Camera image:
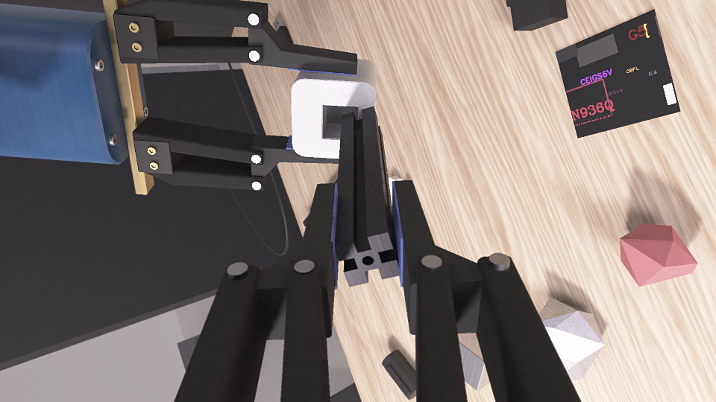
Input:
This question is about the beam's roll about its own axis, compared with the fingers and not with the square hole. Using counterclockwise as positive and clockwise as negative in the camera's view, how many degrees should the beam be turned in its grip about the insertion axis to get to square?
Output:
-14°
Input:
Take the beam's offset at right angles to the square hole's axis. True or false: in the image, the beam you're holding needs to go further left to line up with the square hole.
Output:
True
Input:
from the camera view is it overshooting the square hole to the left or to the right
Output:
to the right
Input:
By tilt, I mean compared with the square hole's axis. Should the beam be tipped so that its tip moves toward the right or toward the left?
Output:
Its tip should move toward the right.
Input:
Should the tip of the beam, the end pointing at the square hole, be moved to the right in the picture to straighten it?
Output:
Yes
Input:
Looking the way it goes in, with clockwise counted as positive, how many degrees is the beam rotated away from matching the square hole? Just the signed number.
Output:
-19
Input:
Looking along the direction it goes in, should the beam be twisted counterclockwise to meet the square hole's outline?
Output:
No.
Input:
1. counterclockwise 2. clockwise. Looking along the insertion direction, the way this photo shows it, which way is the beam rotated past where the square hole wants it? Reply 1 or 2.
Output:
1
